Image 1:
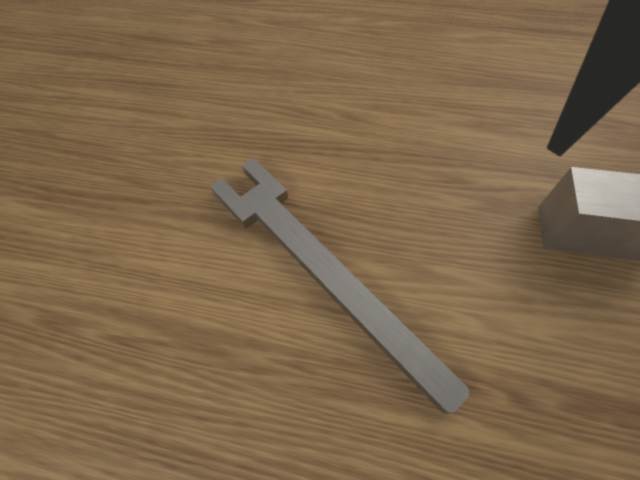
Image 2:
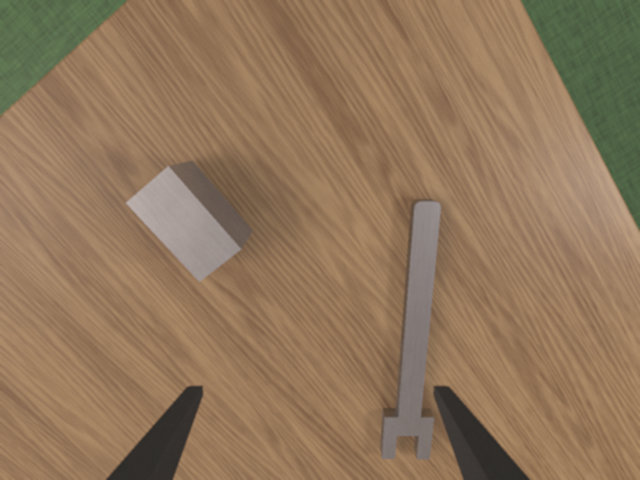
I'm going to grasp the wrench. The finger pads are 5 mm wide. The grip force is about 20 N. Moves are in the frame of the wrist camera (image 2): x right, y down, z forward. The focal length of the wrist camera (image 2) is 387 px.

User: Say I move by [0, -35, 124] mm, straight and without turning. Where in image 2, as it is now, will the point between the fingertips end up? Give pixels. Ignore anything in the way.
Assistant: [318, 271]

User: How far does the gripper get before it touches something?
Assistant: All the way

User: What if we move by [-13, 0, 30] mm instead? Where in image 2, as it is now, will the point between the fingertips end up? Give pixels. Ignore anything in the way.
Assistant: [290, 364]

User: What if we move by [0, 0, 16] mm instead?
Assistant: [318, 374]

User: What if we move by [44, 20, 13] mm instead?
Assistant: [421, 424]

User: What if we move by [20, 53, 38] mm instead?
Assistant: [359, 469]
